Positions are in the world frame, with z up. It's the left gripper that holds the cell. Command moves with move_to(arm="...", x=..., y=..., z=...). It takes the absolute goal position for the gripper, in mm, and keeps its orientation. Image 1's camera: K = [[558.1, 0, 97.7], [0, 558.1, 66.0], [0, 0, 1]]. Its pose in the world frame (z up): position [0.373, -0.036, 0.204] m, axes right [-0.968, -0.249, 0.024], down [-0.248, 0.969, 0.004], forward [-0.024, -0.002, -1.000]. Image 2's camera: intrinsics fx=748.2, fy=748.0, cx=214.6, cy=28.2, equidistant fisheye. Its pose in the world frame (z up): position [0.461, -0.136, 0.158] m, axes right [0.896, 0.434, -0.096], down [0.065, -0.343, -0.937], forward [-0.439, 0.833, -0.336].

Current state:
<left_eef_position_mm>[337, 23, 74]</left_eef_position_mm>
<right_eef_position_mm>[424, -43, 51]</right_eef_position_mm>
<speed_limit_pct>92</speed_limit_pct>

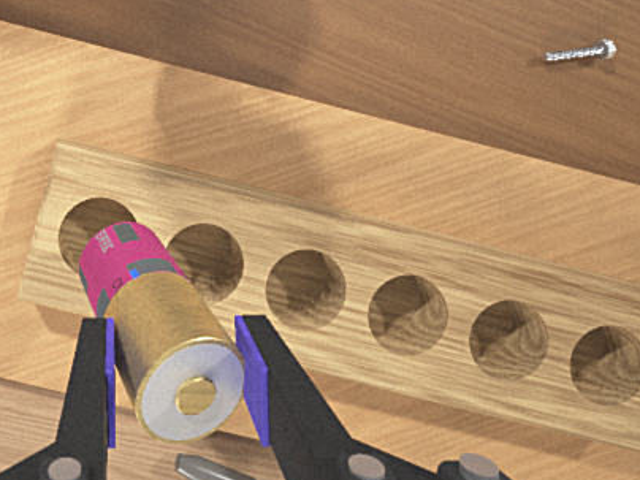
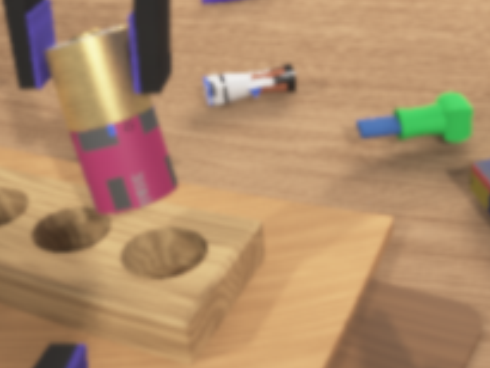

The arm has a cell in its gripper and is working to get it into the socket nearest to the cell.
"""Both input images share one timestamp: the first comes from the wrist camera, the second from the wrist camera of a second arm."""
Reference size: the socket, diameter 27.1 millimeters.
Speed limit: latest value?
92%
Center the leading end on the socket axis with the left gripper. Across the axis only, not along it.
move_to(arm="left", x=343, y=24, z=74)
